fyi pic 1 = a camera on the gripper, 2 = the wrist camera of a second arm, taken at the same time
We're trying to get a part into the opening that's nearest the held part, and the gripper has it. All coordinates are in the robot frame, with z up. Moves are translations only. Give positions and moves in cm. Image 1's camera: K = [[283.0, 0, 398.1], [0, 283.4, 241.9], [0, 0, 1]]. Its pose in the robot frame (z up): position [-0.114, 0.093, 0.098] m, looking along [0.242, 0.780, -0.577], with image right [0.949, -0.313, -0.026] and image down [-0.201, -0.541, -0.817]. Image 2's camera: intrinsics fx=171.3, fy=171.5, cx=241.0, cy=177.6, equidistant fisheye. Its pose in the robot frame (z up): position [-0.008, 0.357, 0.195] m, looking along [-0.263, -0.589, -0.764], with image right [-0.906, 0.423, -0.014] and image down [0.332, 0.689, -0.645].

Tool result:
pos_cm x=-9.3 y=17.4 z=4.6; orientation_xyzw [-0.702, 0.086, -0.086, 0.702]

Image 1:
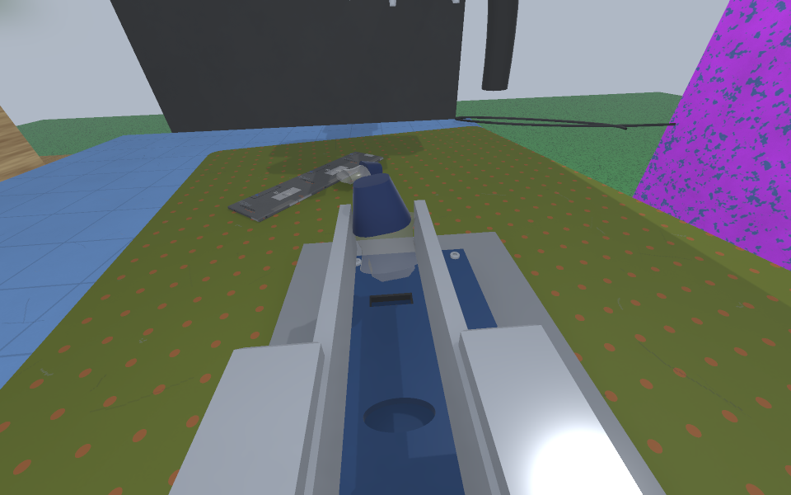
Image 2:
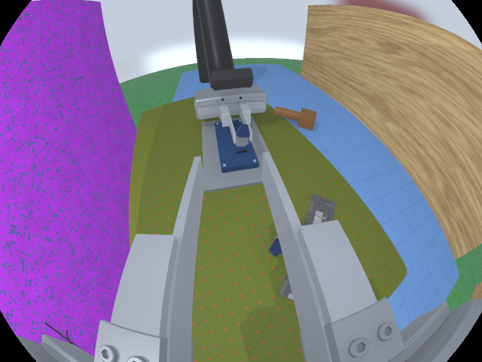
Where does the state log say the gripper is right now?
x=-9.3 y=17.4 z=4.6
